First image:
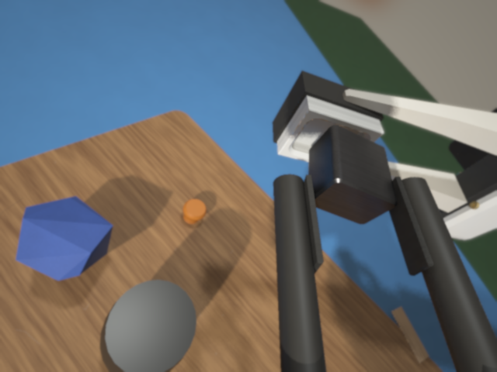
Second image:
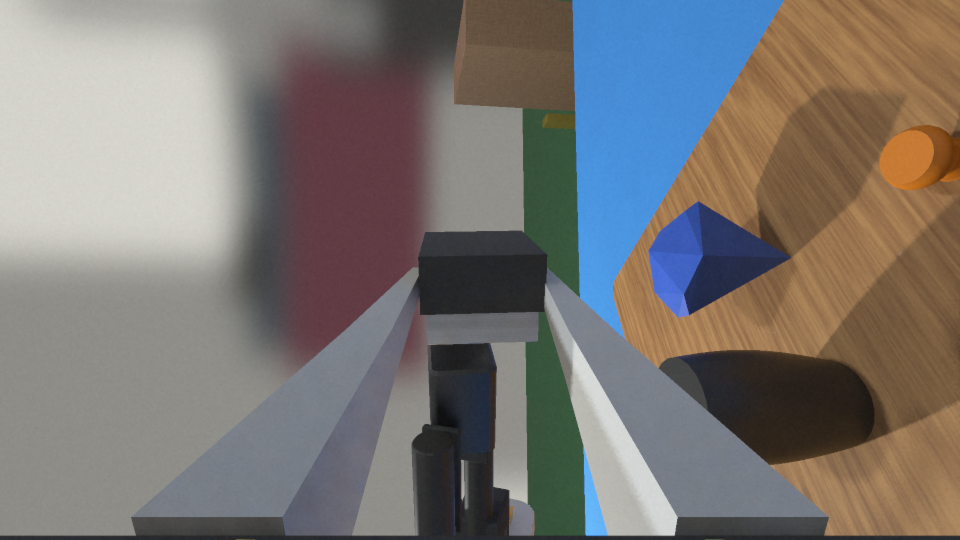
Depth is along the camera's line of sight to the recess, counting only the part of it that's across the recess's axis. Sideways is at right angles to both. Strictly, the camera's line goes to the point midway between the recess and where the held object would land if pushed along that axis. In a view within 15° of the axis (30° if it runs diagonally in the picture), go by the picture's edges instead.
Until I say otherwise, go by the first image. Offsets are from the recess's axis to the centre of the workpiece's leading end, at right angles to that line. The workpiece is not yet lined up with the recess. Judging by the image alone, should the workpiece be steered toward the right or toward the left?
Toward the left

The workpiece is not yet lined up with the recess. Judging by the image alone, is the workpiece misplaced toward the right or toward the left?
Toward the right

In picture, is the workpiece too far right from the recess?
Yes

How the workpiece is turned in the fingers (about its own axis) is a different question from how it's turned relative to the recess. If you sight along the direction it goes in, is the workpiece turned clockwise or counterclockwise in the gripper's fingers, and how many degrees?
Clockwise, 22 degrees

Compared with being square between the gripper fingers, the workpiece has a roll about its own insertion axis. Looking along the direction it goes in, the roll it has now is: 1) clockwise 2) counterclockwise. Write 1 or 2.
1

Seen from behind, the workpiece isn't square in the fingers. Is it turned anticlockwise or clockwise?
clockwise

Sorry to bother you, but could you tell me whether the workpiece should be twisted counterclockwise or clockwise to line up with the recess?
Counterclockwise

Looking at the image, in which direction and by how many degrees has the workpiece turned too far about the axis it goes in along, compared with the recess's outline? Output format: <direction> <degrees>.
clockwise 3

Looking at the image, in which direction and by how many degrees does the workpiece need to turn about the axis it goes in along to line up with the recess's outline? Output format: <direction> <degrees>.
counterclockwise 3

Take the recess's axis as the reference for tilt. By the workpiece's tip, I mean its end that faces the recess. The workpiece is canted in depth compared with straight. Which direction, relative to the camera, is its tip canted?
Away from the camera

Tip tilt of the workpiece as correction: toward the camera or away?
As correction, the tip should be tilted 5° toward the camera.

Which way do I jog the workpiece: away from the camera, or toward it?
away

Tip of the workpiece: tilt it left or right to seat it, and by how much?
Left by 6°

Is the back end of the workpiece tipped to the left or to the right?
left

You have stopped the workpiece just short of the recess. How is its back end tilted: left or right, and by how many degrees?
Left, 6°
